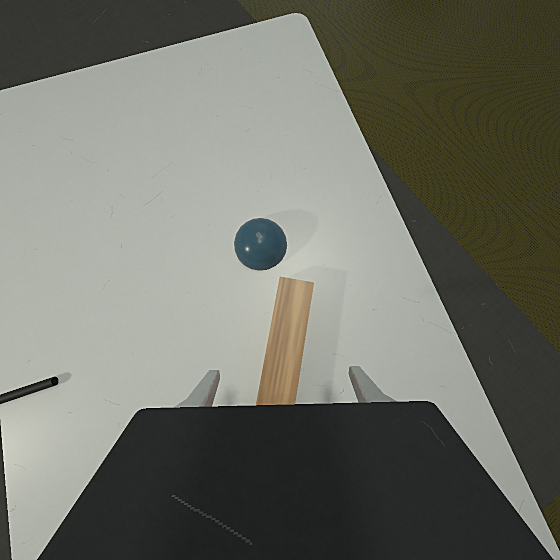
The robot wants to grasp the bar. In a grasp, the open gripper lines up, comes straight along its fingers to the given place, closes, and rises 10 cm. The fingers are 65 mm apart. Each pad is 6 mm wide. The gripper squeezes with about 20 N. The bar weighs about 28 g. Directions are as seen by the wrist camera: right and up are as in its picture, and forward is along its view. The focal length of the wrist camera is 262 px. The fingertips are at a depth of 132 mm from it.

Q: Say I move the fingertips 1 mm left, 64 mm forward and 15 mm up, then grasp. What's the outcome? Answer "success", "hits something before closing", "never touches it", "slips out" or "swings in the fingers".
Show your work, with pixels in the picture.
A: Open fingertips: [237, 323] and [324, 321]
Their height above the table: 9 mm
Way in: clear.
The fingers overlap it by 8 mm from their tips.
Width at the pads: 27 mm
Once gripped, the pads press on it about 10° from head-on.
Weight: about 28 g
Center of mass: [282, 361]
The pads can hold that.
Answer: success

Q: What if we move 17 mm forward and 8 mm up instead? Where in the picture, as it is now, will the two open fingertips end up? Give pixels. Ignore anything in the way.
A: [226, 349] and [340, 346]

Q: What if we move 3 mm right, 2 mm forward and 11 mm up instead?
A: [226, 351] and [353, 348]

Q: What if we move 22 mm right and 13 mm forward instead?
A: [265, 365] and [382, 362]

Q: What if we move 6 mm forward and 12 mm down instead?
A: [221, 391] and [344, 388]
